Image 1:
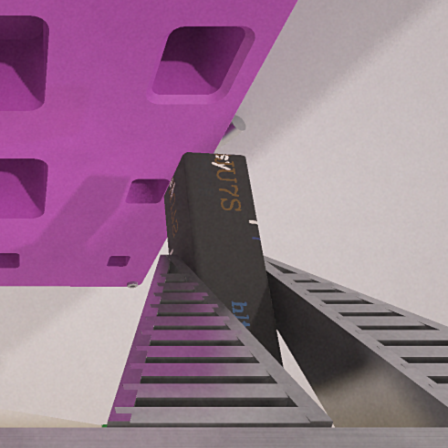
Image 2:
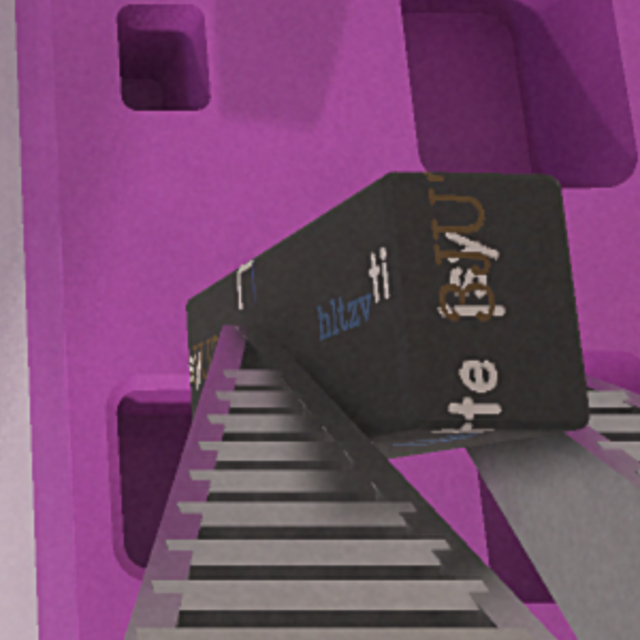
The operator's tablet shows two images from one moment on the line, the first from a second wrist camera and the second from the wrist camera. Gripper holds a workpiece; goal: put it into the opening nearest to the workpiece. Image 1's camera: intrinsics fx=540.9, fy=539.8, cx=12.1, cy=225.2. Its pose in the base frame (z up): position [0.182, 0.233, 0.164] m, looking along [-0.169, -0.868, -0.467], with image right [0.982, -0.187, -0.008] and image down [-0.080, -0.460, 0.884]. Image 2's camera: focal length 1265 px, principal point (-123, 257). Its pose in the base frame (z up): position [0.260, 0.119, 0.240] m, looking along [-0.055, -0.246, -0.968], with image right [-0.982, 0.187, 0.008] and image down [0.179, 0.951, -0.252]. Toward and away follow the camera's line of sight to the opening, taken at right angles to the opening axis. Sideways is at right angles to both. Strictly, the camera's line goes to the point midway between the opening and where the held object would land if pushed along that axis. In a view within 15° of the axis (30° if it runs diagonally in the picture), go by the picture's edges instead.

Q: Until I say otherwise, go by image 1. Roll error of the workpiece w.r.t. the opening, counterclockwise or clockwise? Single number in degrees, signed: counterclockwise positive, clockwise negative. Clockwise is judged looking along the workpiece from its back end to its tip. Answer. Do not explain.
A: 0

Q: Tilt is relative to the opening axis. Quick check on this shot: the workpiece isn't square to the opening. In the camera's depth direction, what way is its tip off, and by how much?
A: Away from the camera, 3°

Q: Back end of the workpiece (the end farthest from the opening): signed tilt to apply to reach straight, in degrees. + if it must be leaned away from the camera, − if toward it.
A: 3°

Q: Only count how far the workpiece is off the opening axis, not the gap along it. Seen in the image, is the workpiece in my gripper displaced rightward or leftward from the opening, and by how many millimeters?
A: Leftward, 3.9 mm

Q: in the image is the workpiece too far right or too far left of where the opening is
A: too far left

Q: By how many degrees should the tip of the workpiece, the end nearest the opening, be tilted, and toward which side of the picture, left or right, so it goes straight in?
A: 2° to the left

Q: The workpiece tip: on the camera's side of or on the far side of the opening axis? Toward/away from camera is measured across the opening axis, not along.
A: far side

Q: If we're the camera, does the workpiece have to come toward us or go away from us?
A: toward us

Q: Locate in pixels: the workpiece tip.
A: (202, 176)

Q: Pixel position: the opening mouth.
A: (196, 68)

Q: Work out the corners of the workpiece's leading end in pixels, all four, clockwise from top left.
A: (185, 151), (243, 155), (216, 198), (165, 195)

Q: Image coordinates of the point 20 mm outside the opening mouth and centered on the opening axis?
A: (208, 126)

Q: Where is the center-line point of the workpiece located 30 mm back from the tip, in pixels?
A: (215, 279)

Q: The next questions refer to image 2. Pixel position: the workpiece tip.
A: (250, 383)

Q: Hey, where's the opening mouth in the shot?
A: (192, 476)

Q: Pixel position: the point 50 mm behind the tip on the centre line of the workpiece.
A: (457, 308)

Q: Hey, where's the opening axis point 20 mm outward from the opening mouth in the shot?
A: (230, 463)

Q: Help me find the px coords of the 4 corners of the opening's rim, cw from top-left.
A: (117, 388), (253, 387), (268, 568), (127, 569)

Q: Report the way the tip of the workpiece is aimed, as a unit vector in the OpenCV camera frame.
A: [-0.07, 0.23, 0.97]

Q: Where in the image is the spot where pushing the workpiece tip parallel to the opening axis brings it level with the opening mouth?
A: (191, 415)

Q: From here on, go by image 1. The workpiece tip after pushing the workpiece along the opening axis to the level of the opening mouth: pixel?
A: (186, 90)
